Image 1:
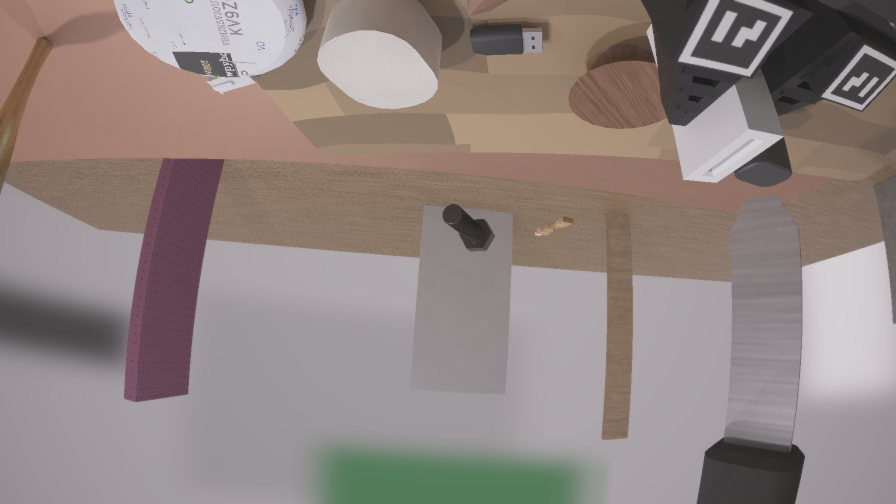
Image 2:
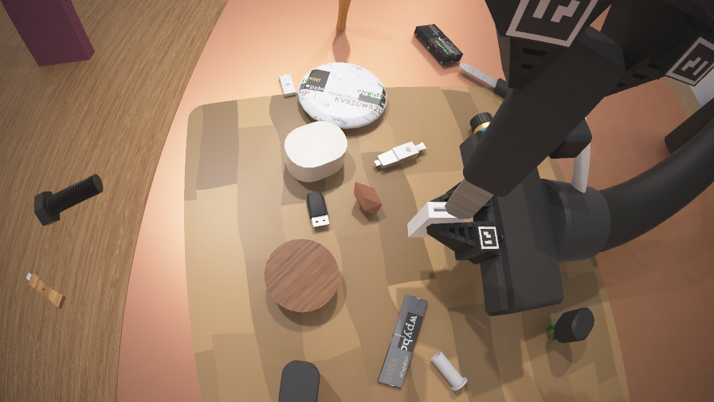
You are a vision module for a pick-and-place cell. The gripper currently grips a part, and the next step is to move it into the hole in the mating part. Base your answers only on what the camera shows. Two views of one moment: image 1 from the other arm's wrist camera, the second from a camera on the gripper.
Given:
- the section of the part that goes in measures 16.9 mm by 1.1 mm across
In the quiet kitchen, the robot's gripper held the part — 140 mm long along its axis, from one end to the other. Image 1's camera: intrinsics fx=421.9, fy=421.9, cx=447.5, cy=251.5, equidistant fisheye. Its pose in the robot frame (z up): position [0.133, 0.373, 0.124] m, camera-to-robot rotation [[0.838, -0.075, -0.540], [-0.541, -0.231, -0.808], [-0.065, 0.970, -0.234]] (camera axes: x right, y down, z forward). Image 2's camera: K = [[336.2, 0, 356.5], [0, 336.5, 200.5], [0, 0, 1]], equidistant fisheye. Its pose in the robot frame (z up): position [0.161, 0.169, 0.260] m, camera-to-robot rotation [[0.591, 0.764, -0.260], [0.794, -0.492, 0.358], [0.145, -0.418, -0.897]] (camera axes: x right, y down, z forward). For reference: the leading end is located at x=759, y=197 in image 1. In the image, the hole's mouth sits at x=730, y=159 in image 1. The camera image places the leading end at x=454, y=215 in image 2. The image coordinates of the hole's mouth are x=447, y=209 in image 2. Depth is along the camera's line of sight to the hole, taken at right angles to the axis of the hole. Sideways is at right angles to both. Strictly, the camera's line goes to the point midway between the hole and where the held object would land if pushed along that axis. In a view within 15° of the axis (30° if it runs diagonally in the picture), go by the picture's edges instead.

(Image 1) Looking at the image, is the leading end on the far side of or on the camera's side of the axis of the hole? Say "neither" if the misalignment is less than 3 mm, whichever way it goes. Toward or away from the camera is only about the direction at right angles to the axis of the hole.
Far side

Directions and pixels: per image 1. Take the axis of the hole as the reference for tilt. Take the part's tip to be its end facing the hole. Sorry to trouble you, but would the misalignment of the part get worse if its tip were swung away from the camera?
No

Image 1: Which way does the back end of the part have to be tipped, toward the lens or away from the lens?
Toward the lens

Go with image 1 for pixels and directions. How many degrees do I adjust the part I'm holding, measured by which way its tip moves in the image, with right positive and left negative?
-5°

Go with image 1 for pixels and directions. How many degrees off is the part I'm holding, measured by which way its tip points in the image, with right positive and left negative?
5°

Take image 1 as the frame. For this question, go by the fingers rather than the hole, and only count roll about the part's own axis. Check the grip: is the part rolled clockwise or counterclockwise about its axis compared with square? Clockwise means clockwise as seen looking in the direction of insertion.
Clockwise

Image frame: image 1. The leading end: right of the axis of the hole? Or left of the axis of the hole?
Right

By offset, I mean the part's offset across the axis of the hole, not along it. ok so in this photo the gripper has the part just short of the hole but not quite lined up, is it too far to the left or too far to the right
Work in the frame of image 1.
too far to the right

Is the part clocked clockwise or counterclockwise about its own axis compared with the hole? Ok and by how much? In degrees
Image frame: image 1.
Clockwise, 29 degrees
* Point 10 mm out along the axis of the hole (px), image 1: x=740, y=203
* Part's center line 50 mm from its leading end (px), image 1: x=758, y=428
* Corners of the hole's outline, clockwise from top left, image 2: x=434, y=208, x=460, y=208, x=460, y=211, x=434, y=211
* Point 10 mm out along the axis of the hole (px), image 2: x=453, y=204
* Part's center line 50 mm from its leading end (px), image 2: x=483, y=181
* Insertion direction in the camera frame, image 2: [-0.14, 0.36, 0.92]
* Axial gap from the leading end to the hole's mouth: 0.81 cm
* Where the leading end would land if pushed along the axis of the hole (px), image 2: x=448, y=220
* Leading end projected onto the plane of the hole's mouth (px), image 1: x=752, y=162

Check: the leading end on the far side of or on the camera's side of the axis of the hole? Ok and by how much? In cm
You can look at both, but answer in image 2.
Camera's side, 0.41 cm

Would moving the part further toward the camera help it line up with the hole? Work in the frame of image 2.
No
